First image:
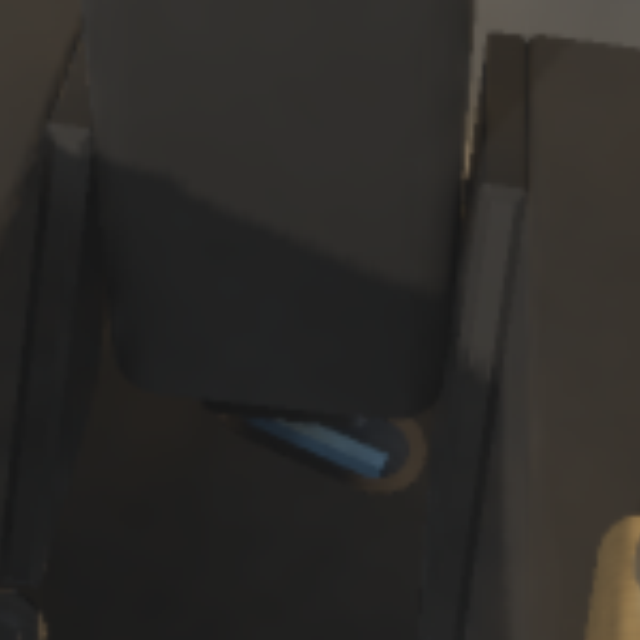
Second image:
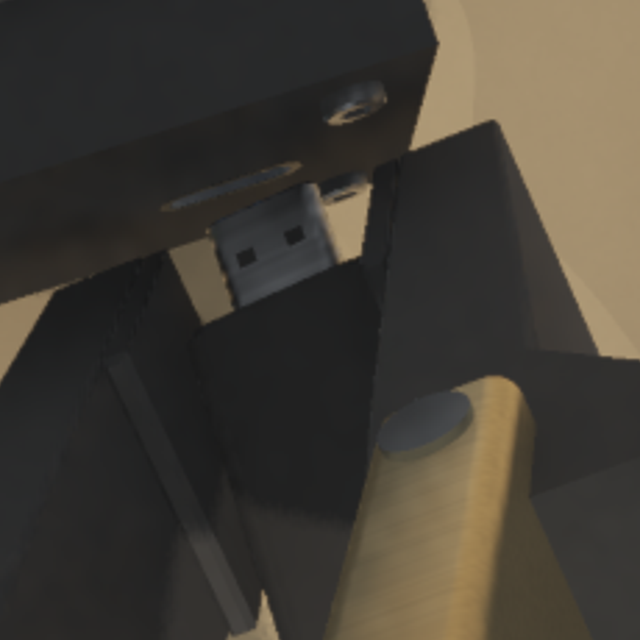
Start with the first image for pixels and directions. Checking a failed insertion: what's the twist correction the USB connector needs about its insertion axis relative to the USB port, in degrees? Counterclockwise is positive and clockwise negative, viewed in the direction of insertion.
-18°
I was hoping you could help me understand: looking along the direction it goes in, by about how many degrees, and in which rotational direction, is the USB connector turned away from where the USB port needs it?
18° counterclockwise
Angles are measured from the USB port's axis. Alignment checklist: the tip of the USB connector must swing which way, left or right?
left
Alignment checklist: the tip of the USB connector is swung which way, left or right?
right
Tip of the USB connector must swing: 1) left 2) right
1
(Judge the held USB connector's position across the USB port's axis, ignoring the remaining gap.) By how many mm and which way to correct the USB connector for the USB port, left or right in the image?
1.7 mm right
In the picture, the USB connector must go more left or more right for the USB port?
More right
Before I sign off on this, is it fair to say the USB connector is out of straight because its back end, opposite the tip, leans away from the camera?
No
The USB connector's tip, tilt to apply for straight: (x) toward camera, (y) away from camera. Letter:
x
